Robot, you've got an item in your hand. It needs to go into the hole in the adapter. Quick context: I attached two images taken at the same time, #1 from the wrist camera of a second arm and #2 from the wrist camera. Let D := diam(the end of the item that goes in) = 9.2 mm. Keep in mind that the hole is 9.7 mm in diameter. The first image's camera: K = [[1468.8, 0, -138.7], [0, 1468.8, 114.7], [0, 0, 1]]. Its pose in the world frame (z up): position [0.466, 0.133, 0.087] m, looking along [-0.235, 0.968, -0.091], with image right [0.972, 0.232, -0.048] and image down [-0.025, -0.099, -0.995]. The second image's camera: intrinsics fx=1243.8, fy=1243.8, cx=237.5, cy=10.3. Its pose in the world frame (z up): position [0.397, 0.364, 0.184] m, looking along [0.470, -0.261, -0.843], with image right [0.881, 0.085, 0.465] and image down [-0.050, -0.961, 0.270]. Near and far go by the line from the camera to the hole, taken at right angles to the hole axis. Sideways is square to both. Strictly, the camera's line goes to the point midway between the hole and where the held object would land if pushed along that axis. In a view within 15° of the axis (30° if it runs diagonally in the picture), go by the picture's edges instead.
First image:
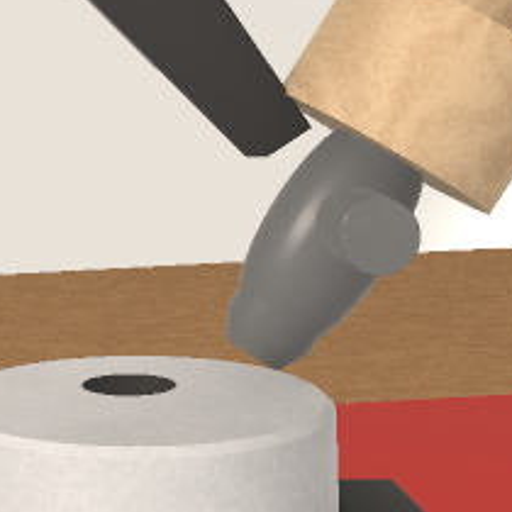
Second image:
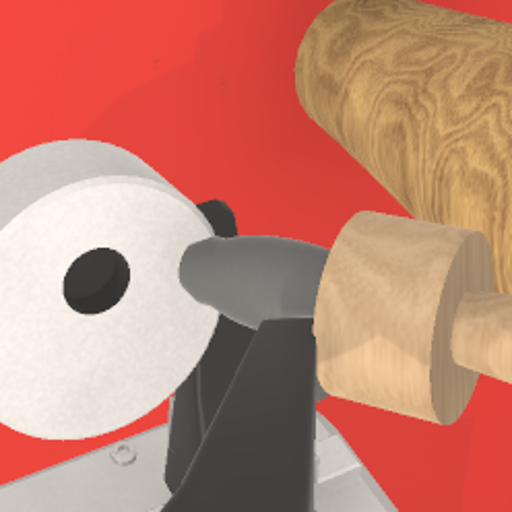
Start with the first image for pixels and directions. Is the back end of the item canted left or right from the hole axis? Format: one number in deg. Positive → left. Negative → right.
-33
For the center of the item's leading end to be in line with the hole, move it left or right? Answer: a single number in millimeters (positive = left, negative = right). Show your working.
Leading end at (252, 353), hole at (128, 384)
Gap along the axis ≈ 3.0 mm
Pushed straight in, it lands at (253, 381)
Its miss has a component of 124.6 px right
Scale that way ≈ 9.99 px/mm
Offset = 124.6 / 9.99 = 12.5 mm
Answer: 12.5
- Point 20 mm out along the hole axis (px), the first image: (121, 191)
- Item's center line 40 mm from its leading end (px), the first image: (468, 15)
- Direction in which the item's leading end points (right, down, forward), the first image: [-0.51, 0.85, 0.10]
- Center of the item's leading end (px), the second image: (190, 265)
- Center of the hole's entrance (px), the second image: (96, 281)
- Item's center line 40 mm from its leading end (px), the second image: (473, 329)
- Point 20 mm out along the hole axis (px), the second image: (157, 350)
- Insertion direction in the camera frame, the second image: [-0.46, -0.23, 0.86]
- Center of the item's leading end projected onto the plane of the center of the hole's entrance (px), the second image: (181, 257)
